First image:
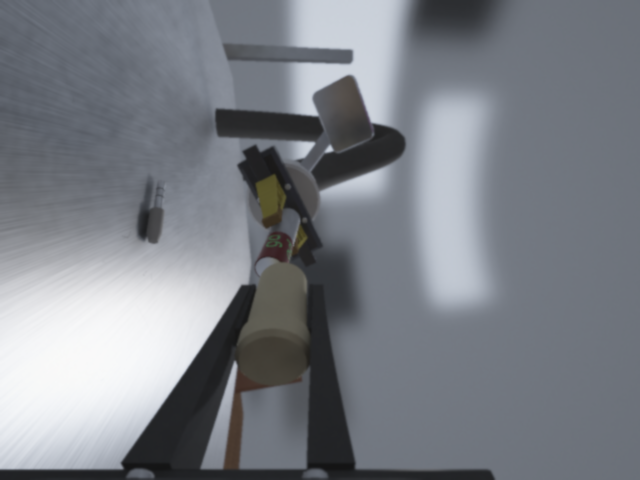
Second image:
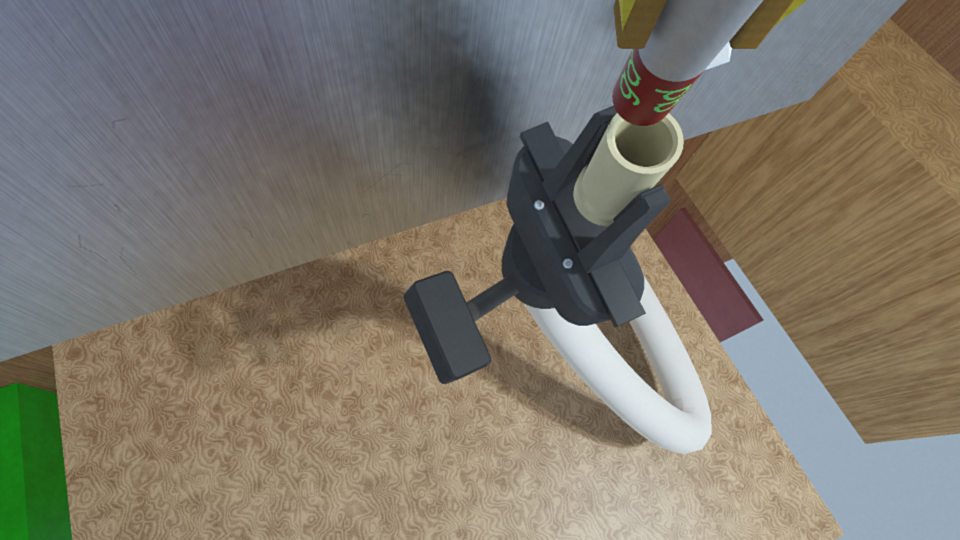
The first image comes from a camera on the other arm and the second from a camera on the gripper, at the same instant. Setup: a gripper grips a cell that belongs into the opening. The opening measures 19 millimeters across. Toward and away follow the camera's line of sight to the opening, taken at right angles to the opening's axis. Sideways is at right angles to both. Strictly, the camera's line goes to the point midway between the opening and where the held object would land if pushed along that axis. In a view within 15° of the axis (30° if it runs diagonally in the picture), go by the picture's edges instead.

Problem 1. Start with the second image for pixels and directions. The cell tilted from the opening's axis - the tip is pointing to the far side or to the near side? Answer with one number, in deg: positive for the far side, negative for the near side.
8.6
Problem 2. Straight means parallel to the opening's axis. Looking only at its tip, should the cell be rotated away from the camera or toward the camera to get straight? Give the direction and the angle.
Toward the camera, 8.6°
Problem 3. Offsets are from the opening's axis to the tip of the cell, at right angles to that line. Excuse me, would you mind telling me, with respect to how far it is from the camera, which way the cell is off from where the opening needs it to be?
Too far from the camera
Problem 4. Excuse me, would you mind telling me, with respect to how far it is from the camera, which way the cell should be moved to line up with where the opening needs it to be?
Nearer the camera
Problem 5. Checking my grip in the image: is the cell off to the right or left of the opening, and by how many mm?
Left, 7.5 mm
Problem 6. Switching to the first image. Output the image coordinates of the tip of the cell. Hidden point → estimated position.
(270, 269)
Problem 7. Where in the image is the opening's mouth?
(283, 283)
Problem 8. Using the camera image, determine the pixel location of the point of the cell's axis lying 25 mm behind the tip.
(278, 246)
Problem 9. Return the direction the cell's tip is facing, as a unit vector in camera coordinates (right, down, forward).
[-0.06, 0.50, -0.86]
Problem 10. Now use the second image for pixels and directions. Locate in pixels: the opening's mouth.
(645, 138)
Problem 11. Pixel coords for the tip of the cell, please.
(642, 97)
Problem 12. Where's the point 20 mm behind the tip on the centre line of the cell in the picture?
(664, 63)
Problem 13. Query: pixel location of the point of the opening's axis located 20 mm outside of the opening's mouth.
(668, 103)
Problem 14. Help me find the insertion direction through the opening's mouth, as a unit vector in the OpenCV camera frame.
[0.00, 0.22, 0.97]
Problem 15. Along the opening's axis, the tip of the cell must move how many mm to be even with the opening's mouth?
12.3 mm
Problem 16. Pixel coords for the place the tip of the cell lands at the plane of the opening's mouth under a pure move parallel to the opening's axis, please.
(630, 118)
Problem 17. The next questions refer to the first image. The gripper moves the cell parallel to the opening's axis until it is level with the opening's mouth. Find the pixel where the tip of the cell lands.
(267, 281)
